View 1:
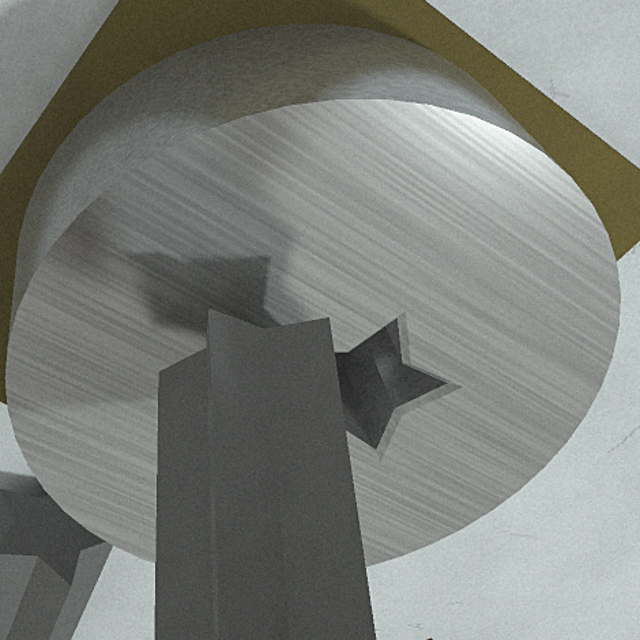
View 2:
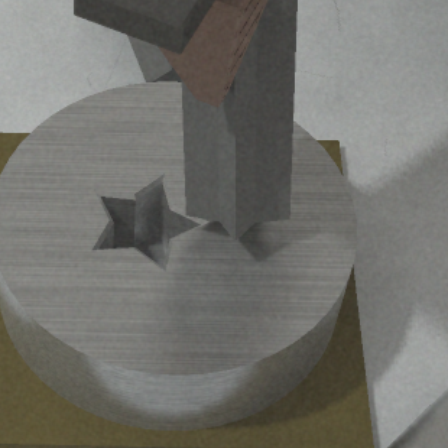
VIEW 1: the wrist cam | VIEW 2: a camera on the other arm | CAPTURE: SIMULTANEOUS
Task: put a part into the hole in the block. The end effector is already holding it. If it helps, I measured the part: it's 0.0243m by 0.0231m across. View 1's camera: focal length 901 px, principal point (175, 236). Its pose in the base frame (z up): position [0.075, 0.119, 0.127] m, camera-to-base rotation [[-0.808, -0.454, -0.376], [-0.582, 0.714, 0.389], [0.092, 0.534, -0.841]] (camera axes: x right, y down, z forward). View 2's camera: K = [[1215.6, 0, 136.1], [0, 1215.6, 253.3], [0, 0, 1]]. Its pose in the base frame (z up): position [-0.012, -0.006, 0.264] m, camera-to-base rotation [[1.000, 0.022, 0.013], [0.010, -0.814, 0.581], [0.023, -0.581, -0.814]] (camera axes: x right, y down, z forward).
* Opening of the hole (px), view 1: (360, 393)
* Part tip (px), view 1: (254, 361)
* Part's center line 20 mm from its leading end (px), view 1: (264, 503)
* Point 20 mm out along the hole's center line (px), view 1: (401, 499)
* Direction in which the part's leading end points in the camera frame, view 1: [0.00, -0.73, 0.68]
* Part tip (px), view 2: (238, 207)
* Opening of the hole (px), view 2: (145, 220)
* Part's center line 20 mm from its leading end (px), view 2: (238, 137)
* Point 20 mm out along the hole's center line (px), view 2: (147, 167)
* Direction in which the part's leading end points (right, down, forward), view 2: [0.05, 0.77, 0.63]
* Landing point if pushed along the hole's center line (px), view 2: (236, 224)
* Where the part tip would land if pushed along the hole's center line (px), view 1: (245, 328)
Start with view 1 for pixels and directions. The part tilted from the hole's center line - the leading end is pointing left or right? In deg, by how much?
9 degrees right
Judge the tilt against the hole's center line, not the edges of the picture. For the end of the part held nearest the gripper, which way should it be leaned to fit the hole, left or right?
right
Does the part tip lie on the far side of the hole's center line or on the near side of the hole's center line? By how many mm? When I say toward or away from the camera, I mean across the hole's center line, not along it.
18 mm to the near side
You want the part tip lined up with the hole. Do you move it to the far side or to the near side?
Far side
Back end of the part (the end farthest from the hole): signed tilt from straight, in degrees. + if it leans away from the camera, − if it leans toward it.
13°
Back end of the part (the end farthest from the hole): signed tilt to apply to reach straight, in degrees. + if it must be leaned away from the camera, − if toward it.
-13°
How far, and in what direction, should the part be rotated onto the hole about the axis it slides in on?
24 degrees counterclockwise
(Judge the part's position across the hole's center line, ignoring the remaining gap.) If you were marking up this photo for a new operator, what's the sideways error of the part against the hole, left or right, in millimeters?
Left, 13 mm
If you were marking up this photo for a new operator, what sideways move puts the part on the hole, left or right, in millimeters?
Right, 13 mm
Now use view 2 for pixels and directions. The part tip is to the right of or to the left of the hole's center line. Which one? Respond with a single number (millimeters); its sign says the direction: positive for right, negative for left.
+22
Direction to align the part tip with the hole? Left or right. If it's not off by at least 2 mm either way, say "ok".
Left
